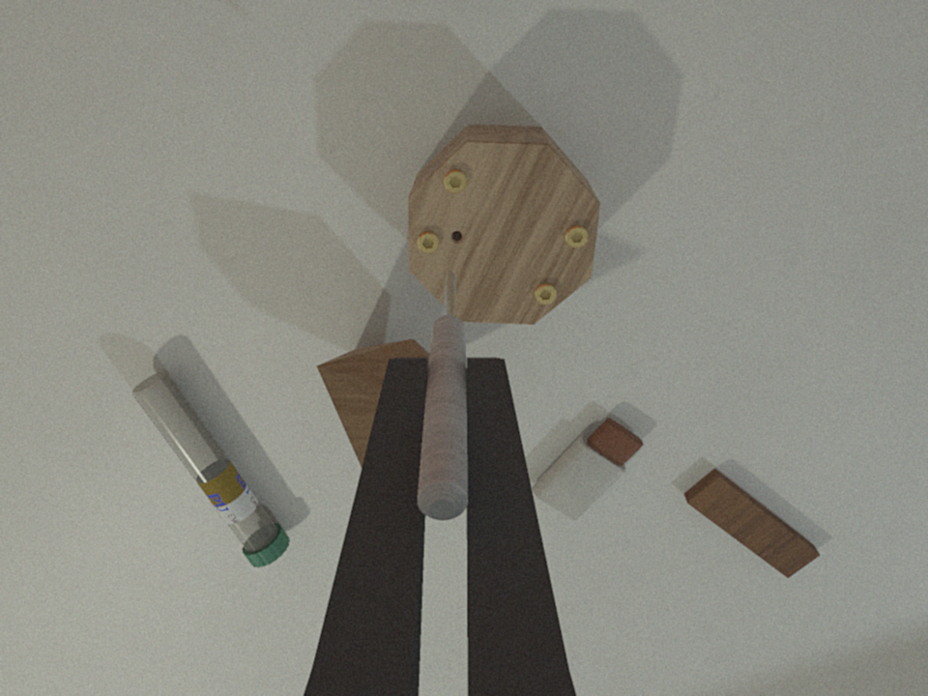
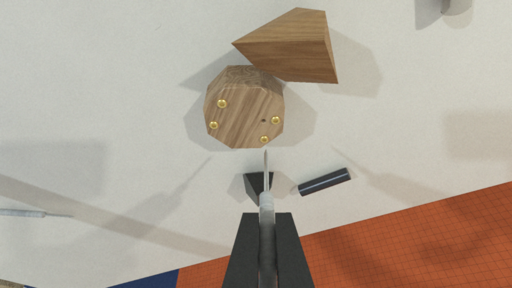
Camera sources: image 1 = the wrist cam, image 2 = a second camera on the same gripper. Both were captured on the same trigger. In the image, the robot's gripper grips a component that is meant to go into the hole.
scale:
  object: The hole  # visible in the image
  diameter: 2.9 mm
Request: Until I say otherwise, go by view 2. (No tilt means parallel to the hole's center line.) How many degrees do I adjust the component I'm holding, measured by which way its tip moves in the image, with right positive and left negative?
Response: -1.7°

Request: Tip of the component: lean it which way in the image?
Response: Left

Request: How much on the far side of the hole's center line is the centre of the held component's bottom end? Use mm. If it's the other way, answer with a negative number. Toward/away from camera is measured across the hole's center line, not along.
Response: -0.5

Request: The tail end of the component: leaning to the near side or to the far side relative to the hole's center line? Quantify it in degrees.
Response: near side, 1.8°

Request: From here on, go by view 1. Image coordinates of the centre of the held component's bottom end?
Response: [450, 270]

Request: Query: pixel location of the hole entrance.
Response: [456, 236]

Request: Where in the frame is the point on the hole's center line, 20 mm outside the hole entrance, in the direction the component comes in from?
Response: [453, 261]

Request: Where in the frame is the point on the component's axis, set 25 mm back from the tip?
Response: [449, 316]

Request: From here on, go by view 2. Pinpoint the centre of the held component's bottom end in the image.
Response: [265, 149]

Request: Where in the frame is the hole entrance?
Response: [263, 121]

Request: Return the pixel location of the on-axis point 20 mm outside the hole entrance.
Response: [264, 143]

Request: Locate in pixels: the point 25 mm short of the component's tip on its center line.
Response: [266, 184]

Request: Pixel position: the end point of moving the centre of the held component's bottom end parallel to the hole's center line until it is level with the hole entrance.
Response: [264, 120]

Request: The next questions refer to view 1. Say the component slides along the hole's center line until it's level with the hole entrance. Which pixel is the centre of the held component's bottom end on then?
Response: [455, 238]
